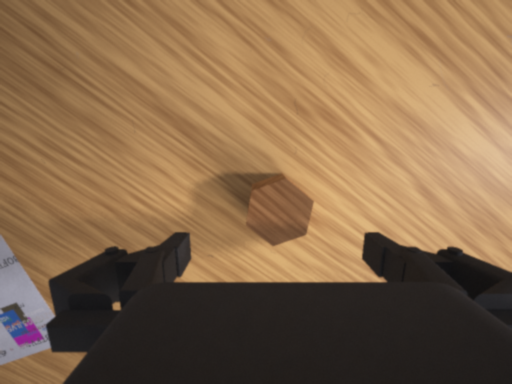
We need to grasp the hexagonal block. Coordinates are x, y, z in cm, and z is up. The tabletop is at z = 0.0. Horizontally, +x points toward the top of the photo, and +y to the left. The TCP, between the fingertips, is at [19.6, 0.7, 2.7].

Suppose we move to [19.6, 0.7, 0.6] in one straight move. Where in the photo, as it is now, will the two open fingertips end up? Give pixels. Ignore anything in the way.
[200, 229] and [346, 229]

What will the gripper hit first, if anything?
Nothing

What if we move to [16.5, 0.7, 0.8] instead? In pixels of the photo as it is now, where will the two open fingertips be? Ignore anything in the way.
[202, 279] and [342, 279]

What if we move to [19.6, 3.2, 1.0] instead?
[152, 232] and [302, 232]

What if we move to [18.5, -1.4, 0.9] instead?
[237, 249] and [382, 249]

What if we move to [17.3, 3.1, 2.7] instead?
[144, 286] and [309, 286]

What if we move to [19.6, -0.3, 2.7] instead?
[210, 245] and [382, 245]

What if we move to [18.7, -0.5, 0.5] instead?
[221, 241] and [363, 241]
